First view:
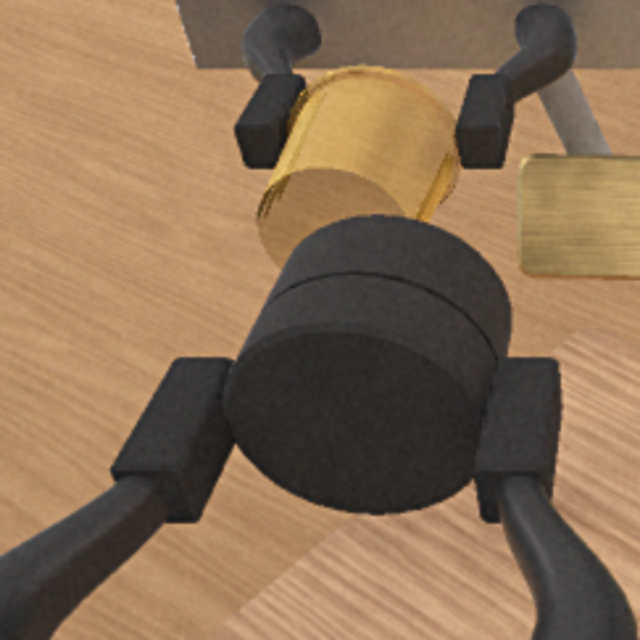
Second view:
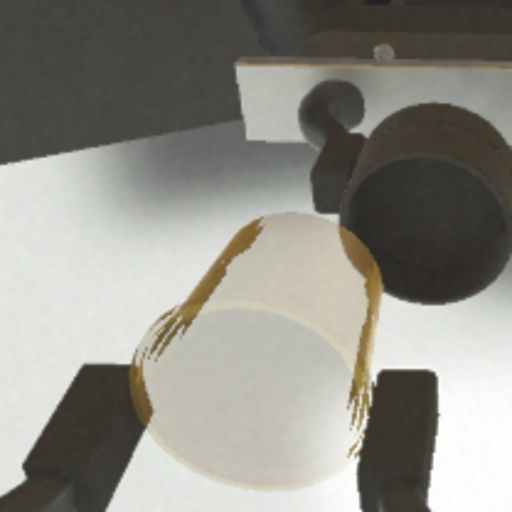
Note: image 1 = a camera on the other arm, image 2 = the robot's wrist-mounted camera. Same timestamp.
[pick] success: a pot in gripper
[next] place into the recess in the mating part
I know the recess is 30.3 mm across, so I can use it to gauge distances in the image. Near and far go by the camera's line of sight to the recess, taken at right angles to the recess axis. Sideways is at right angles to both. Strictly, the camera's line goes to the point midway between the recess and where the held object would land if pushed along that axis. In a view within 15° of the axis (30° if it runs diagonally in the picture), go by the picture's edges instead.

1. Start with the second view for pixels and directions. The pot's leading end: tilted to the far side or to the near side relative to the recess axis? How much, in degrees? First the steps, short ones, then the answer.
Leading end at (302, 283)
30 mm back along its center line: (254, 399)
If it were straight, that would be at (254, 399)
The difference has a component of 0.0 px to the far side
At about 5.63 px/mm, that's 0.0 / 5.63 = 0.0 mm
Its tail end leans asin(0.0 / 30) = 0° that way
Final answer: 0°
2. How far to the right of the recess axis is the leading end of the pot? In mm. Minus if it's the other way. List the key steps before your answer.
Leading end at (302, 283), recess at (426, 232)
Gap along the axis ≈ 26.9 mm
Pushed straight in, it lands at (334, 206)
Its miss has a component of 95.6 px left
Scale that way ≈ 5.49 px/mm
Offset = 95.6 / 5.49 = 17.4 mm
Final answer: -17.4
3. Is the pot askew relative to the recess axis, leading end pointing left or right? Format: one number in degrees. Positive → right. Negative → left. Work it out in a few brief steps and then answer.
Leading end at (302, 283)
30 mm back along its center line: (254, 399)
If it were straight, that would be at (254, 399)
The difference has a component of 0.0 px left
At about 7.62 px/mm, that's 0.0 / 7.62 = 0.0 mm
Its tail end leans asin(0.0 / 30) = 0° that way
Final answer: 0
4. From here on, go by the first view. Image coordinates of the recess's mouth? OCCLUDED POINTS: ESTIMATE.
(397, 310)
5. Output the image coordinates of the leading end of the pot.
(335, 234)
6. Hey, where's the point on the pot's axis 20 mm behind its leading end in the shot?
(364, 173)
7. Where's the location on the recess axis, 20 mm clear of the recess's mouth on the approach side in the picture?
(424, 232)
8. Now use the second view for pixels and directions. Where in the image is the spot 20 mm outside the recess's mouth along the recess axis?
(413, 288)
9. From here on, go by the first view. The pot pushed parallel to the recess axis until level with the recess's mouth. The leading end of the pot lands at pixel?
(287, 337)
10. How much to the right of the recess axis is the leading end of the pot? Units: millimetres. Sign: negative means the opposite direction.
-12.7
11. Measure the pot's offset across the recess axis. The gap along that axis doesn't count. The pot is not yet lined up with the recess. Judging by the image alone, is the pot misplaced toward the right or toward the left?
Toward the left
